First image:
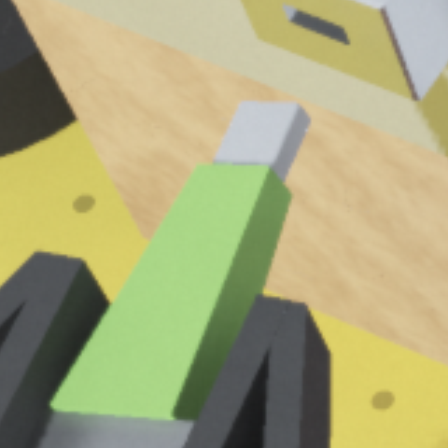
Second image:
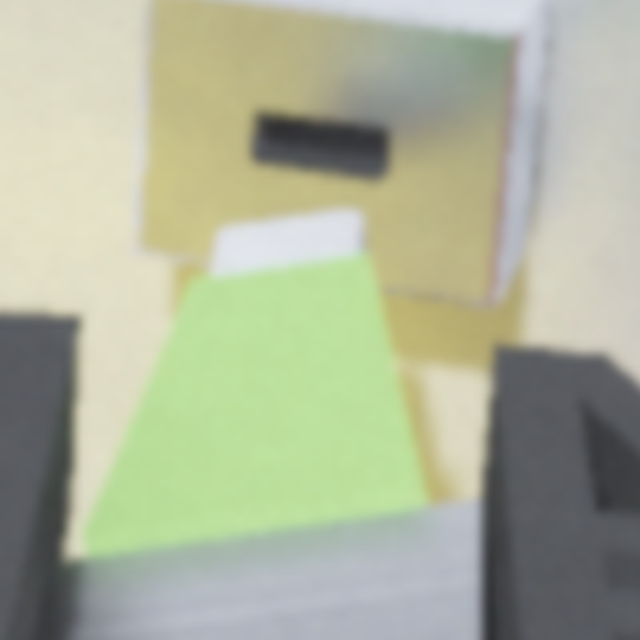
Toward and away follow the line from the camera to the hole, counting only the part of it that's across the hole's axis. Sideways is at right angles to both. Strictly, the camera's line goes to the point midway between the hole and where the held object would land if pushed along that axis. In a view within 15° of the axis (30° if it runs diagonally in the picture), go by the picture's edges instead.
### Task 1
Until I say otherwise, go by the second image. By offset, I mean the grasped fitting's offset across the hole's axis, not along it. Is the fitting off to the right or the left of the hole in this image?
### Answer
The right
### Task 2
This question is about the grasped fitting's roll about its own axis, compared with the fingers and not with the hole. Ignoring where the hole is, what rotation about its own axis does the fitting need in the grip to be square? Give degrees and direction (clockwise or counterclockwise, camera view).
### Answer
14° clockwise
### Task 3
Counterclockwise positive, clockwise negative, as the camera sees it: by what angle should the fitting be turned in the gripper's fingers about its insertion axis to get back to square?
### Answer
-14°
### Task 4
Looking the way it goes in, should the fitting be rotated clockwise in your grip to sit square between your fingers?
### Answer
Yes
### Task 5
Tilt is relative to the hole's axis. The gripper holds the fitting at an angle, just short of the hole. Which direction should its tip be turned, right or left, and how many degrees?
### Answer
Right, 12 degrees
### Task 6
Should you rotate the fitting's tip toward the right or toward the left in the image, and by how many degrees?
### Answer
Toward the right, 12°
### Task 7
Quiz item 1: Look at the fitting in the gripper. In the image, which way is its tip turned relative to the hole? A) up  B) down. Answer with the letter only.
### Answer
A
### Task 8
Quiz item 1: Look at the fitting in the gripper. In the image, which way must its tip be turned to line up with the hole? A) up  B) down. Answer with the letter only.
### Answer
B
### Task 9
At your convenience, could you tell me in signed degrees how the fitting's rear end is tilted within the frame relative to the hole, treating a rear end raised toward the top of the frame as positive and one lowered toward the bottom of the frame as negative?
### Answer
-2°
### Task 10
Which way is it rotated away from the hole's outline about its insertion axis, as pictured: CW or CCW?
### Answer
CCW
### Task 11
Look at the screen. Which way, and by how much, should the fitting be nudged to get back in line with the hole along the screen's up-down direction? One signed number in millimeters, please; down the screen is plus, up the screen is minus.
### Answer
-1.8 mm
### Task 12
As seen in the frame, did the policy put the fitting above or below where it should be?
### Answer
Below
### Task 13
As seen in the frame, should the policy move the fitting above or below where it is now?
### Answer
Above
